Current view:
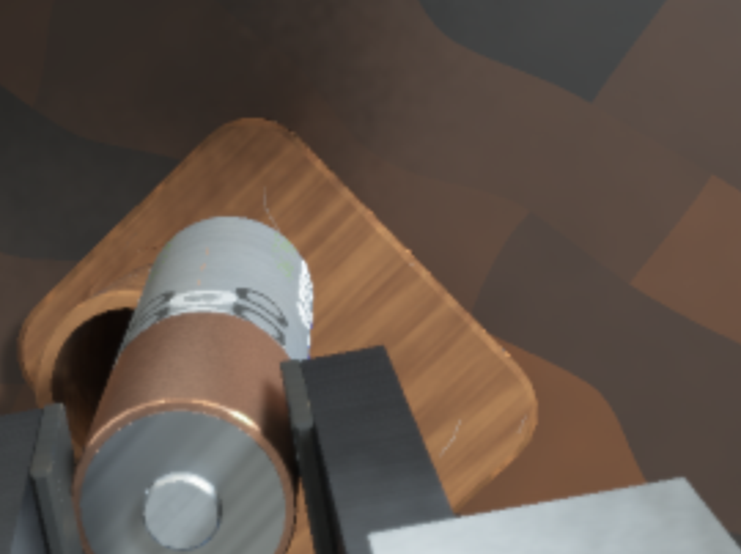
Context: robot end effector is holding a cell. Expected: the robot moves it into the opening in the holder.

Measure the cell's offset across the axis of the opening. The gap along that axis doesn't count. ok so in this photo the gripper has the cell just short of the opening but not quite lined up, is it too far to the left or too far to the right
too far to the right
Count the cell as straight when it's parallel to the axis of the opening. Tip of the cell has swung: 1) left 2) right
1
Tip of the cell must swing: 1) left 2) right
2
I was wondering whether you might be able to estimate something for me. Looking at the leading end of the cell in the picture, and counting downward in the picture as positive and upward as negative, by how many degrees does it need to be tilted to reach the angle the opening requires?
+9°
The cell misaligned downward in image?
No
